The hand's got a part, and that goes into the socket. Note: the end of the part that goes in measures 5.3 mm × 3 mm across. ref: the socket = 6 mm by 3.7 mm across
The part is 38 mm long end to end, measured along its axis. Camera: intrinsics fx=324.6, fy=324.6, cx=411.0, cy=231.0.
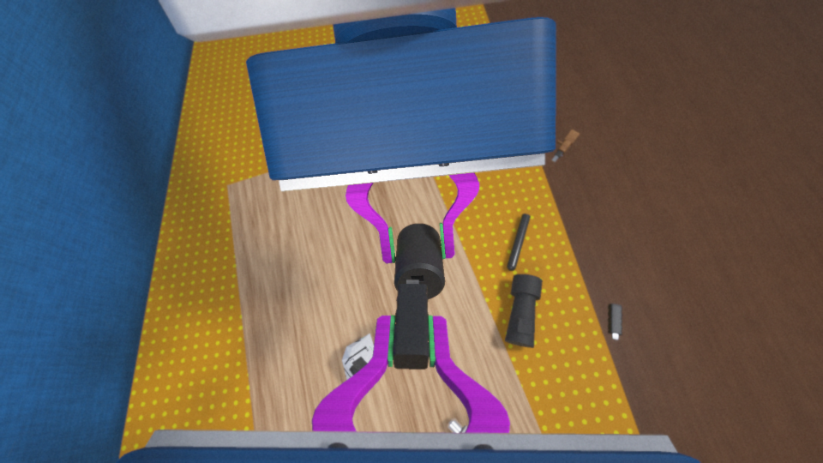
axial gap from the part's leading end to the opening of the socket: 16.0 mm

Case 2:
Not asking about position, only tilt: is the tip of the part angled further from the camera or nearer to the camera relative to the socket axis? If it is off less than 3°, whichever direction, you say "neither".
neither
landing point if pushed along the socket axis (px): (412,259)

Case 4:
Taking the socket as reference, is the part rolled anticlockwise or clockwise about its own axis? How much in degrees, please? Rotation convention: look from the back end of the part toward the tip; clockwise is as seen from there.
Hard to tell from this view: probably between 11° clockwise and 18° anticlockwise. A closer look or another angle would help.
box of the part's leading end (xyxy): [406, 279, 418, 285]
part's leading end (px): (412,282)

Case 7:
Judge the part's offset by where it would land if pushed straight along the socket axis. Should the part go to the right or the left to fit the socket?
It should go to the right.

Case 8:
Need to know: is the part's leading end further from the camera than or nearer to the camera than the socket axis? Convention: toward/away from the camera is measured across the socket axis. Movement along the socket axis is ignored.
nearer

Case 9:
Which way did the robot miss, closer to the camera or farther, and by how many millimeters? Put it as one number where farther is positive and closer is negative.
-12.7 mm
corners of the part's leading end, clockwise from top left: (406,279), (418,279), (418,285), (406,284)
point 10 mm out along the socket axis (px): (417,293)
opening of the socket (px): (417,278)

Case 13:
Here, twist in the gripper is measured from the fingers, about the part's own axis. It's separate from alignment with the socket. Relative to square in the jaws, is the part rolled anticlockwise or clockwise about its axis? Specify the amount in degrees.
Hard to tell from this view: probably between 26° clockwise and 4° anticlockwise. I'd look again from closer, or from another side.
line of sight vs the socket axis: 43°
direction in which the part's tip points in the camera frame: [0.02, -0.57, 0.82]
